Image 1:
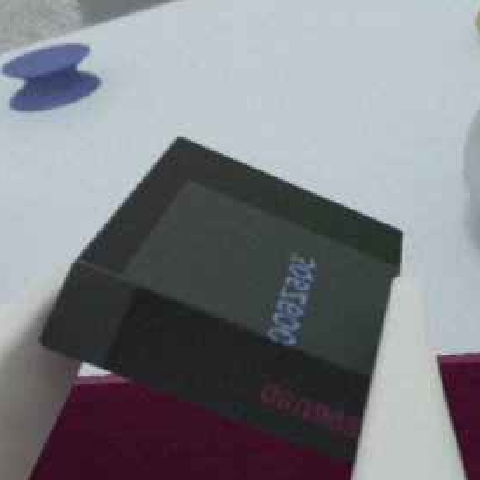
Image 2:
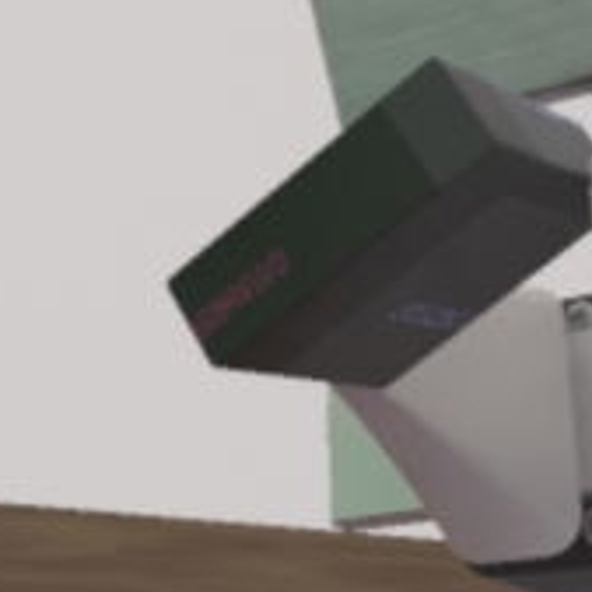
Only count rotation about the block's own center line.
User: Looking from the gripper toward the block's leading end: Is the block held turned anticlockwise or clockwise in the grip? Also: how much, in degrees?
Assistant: clockwise, 26 degrees
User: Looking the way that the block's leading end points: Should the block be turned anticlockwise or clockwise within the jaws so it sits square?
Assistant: anticlockwise
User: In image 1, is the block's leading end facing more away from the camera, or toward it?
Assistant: away
